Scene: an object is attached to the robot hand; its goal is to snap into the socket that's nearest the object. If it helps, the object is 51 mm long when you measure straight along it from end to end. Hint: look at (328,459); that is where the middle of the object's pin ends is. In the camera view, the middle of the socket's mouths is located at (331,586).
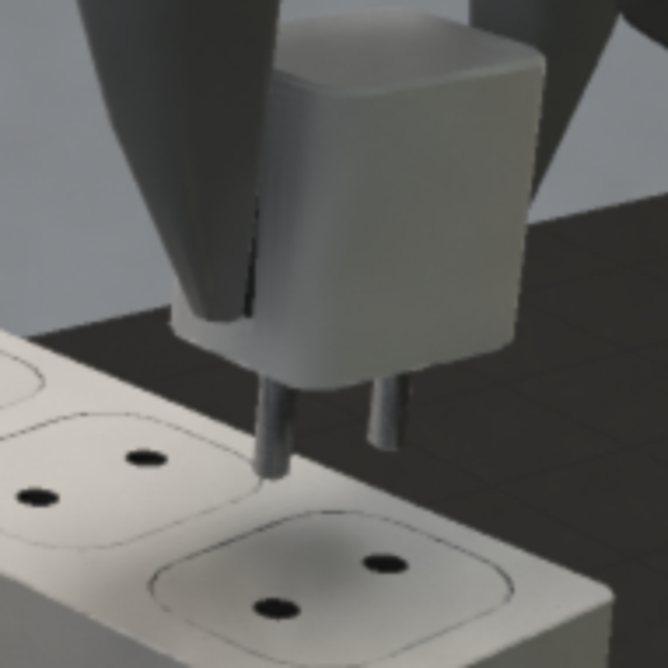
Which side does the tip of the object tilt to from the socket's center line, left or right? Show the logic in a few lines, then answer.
Tip at (328,459)
50 mm back along its center line: (371,51)
If it were straight, that would be at (359,54)
The difference has a component of 12.1 px right
At about 8.87 px/mm, that's 12.1 / 8.87 = 1.4 mm
Its top leans asin(1.4 / 50) = 2° that way, so its tip points left
=> Left

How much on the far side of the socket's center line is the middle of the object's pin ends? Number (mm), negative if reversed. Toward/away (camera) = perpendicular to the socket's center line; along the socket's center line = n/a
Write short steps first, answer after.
Tip at (328,459), socket at (331,586)
Gap along the axis ≈ 10.5 mm
Pushed straight in, it lands at (322,540)
Its miss has a component of 44.3 px farther from the camera
Scale that way ≈ 3.62 px/mm
Offset = 44.3 / 3.62 = 12.2 mm
=> +12.2

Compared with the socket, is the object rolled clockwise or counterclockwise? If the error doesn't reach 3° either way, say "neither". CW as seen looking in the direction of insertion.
Clockwise
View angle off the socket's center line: 65°
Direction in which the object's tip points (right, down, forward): [-0.06, 0.96, 0.29]
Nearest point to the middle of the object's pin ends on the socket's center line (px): (338,502)
